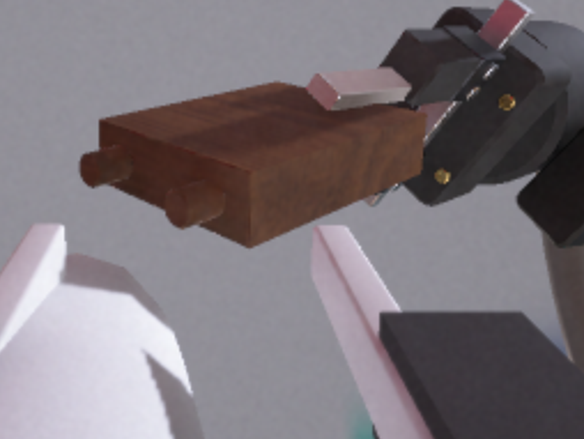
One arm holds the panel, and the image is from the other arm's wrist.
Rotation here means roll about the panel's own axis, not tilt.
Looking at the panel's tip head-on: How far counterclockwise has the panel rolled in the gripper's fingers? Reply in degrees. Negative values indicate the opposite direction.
30

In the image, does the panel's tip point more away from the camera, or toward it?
toward

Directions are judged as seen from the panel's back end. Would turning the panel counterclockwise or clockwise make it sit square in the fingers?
counterclockwise

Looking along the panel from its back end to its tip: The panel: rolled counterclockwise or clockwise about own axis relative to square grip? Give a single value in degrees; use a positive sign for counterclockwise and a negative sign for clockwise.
-30

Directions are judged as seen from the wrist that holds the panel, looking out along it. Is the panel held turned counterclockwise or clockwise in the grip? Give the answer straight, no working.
clockwise
